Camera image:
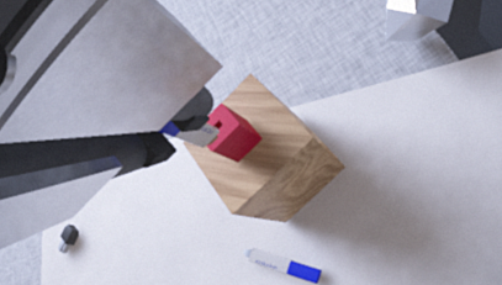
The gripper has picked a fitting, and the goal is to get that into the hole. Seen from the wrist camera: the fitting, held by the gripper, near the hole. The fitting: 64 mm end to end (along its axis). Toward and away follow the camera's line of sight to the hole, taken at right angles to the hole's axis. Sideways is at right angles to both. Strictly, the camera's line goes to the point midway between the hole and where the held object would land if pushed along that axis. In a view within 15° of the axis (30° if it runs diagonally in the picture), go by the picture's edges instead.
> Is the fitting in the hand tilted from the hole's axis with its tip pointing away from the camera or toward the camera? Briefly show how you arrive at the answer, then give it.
Tip at (214, 139)
20 mm back along its center line: (197, 132)
If it were straight, that would be at (191, 128)
The difference has a component of 6.5 px toward the camera
At about 1.71 px/mm, that's 6.5 / 1.71 = 3.8 mm
Its tail end leans asin(3.8 / 20) = 11° that way, so its tip points away from the camera
Answer: Away

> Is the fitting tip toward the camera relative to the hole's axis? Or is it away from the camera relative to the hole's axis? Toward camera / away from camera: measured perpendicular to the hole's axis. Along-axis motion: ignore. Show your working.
Tip at (214, 139), hole at (216, 126)
Gap along the axis ≈ 4.6 mm
Pushed straight in, it lands at (218, 142)
Its miss has a component of 9.1 px toward the camera
Scale that way ≈ 1.58 px/mm
Offset = 9.1 / 1.58 = 5.8 mm
Answer: Toward

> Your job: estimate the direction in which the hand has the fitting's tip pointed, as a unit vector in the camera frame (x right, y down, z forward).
[0.38, 0.23, 0.89]

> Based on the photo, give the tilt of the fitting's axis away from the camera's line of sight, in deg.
24
